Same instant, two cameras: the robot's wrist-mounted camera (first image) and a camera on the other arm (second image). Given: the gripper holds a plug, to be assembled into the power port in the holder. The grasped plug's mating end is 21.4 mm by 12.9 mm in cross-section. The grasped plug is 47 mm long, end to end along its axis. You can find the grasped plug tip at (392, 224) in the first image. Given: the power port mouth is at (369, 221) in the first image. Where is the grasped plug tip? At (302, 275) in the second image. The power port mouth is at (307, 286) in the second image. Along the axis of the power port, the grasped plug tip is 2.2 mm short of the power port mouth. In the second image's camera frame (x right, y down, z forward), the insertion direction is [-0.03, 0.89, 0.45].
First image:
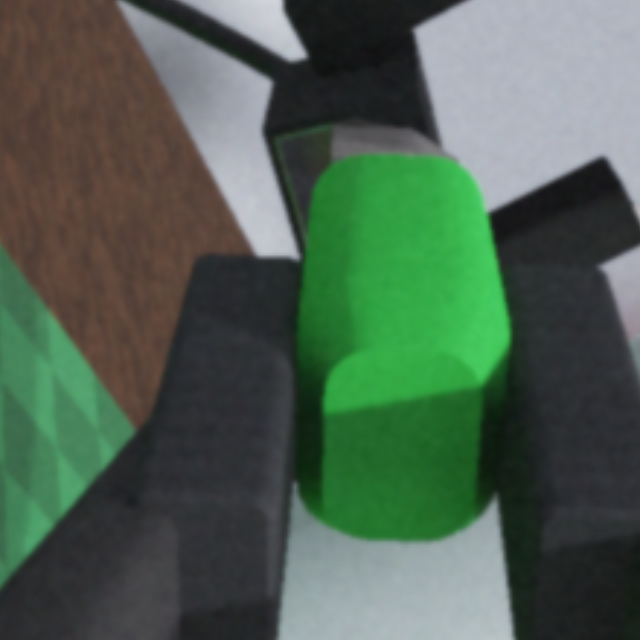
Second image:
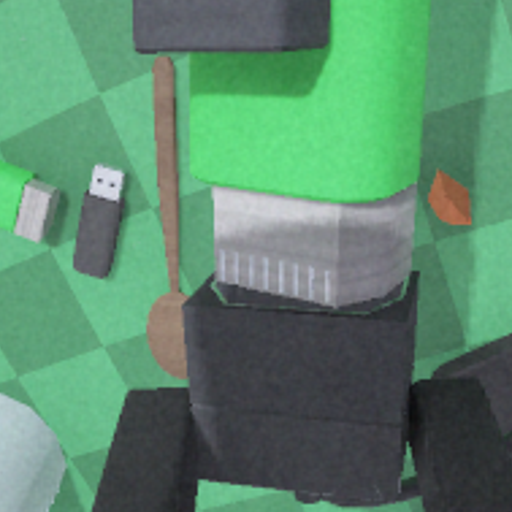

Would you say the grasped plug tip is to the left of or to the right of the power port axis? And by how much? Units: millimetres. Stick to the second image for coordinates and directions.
1 mm left

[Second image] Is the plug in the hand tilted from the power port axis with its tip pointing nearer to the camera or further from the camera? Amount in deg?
1° further

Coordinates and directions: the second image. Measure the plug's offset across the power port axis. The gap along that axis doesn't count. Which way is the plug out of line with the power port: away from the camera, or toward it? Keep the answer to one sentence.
It is out of line toward the camera.

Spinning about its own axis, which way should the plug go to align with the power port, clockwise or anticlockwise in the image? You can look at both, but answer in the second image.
It should go anticlockwise.

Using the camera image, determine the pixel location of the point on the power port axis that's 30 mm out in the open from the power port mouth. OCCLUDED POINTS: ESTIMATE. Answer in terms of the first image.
(365, 353)

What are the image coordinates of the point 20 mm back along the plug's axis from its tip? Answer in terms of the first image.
(395, 303)

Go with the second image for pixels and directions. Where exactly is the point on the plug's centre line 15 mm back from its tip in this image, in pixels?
(304, 146)

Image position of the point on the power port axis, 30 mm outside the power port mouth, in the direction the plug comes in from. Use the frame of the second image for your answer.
(309, 27)

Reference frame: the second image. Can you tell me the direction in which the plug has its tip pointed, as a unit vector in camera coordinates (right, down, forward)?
[-0.05, 0.88, 0.47]

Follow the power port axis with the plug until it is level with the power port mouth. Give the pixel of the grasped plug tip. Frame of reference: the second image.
(302, 294)

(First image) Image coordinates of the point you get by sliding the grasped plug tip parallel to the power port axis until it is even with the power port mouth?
(392, 216)

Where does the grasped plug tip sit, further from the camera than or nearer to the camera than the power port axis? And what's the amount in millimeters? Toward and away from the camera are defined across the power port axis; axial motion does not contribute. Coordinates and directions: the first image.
1 mm nearer

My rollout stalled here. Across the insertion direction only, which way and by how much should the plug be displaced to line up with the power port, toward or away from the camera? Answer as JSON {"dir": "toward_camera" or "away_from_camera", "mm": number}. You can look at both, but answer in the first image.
{"dir": "away_from_camera", "mm": 1}
